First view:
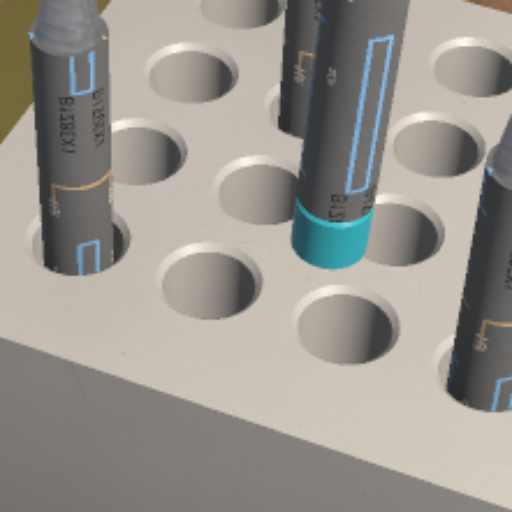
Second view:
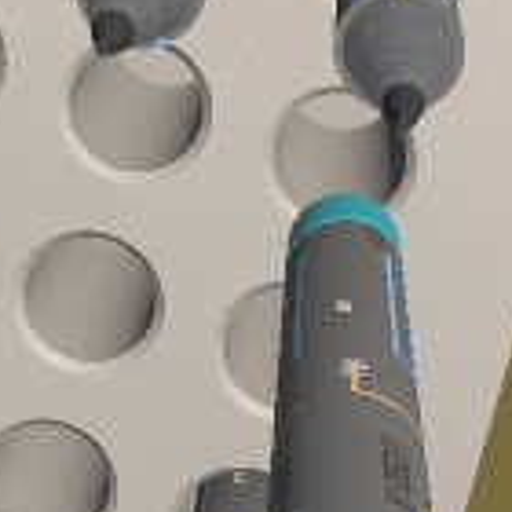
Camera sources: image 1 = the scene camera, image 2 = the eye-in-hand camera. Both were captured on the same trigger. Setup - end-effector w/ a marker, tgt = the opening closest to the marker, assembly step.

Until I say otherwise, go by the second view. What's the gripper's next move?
Swing the marker's back end 2° further from the camera, pivoting on its leading end. Move the marker 3.8 mm nearer to the camera. Then guide it straight in.
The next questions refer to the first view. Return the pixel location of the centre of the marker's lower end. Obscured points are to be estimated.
[328, 245]
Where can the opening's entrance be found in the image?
[345, 324]
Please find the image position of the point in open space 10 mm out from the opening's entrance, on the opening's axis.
[350, 278]
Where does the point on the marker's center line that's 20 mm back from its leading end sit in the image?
[343, 146]
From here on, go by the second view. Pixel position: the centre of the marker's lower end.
[343, 245]
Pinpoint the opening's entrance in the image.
[339, 161]
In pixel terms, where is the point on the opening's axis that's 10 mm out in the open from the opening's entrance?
[338, 188]
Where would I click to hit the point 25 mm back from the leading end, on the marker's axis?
[345, 326]
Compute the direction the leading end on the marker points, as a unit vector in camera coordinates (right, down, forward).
[-0.01, -0.18, 0.98]
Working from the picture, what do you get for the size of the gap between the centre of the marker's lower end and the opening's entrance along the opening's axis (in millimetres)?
16.9
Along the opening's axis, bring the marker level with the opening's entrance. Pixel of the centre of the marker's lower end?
[345, 195]
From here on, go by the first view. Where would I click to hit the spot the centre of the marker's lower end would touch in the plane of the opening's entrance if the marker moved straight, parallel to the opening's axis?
[320, 323]
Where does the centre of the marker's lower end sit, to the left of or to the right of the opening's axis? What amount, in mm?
3.8 mm left
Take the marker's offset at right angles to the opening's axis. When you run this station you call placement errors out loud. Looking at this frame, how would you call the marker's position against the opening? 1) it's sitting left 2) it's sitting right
1
